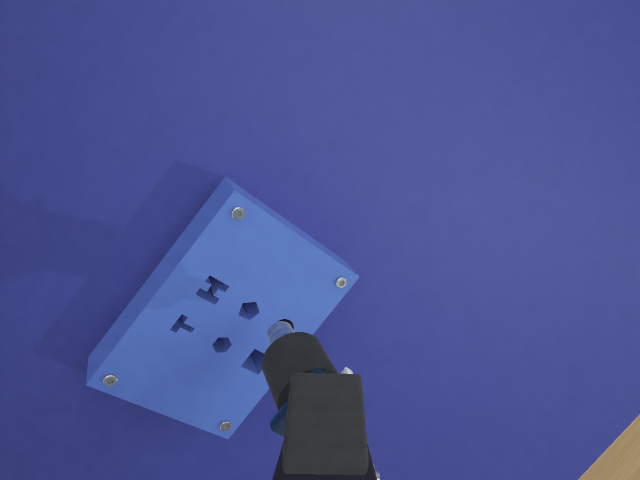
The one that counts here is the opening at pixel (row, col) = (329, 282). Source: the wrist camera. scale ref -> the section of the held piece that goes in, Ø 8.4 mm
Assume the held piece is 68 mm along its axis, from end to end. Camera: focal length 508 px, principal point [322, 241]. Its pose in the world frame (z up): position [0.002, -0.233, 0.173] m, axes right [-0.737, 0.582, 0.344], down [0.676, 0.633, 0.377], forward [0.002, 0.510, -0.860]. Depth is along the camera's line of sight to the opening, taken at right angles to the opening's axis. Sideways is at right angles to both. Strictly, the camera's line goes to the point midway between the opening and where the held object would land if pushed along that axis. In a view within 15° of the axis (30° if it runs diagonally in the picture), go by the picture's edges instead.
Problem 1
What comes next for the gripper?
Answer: Move the held piece 1 mm right and 15 mm away from the camera. Then push it straight in.
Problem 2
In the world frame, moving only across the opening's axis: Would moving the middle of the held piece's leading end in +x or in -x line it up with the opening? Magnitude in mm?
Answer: +x, 3 mm
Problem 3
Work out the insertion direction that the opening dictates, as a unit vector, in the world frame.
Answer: [0.00, 0.00, -1.00]
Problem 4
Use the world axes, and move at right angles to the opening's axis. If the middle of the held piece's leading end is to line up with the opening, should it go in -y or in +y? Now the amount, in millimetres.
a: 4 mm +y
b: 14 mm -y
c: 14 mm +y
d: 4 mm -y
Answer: c
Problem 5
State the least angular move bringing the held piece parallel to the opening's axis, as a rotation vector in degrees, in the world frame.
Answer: [1, -1, 0]
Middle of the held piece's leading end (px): [279, 331]
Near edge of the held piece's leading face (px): [274, 322]
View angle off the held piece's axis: 38°
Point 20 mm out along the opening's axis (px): [299, 360]
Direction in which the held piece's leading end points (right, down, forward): [-0.34, -0.41, 0.85]
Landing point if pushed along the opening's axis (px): [264, 301]
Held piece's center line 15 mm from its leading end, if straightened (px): [292, 358]
